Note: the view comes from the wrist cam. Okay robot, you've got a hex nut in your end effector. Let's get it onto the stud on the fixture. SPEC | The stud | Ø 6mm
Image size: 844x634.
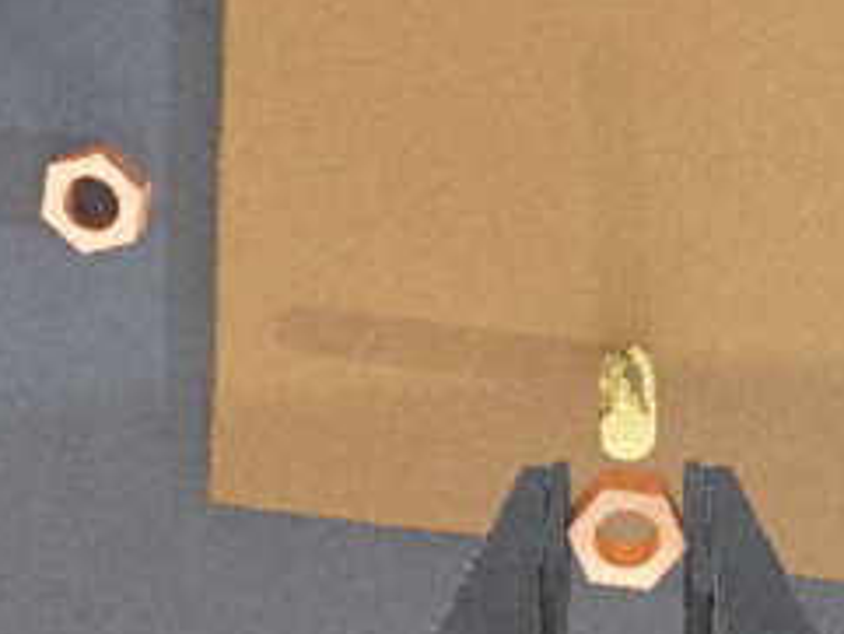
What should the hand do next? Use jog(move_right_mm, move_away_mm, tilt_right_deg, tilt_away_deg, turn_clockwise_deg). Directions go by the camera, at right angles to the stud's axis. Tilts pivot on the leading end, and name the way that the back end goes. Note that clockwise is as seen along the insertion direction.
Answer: jog(0.1, -0.1, 0, 0, 0)
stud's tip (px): [627, 436]
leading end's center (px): [626, 514]
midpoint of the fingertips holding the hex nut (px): [626, 520]
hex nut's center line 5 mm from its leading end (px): [626, 539]
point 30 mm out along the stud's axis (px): [627, 577]
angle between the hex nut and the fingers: 0.0°
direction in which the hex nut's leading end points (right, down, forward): [0.00, -0.47, 0.88]
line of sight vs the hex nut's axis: 27.2°
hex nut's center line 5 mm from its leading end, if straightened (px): [626, 539]
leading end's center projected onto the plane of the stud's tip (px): [627, 437]
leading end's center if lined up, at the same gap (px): [627, 513]
